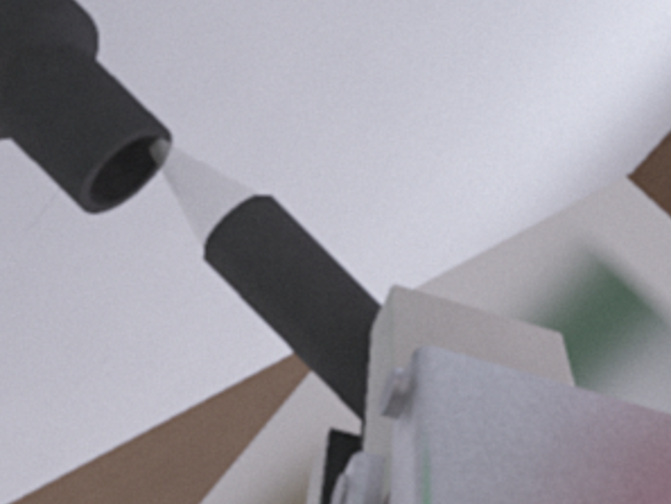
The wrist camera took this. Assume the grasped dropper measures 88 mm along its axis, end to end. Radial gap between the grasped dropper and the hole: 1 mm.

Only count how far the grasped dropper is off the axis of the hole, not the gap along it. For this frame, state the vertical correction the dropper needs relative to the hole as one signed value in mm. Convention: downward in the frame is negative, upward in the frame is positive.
-5.5 mm
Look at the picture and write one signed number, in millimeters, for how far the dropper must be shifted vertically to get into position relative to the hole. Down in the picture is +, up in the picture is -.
+5.5 mm
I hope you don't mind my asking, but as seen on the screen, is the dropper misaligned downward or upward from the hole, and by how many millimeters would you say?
Upward, 5.5 mm
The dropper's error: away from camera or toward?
Toward the camera.
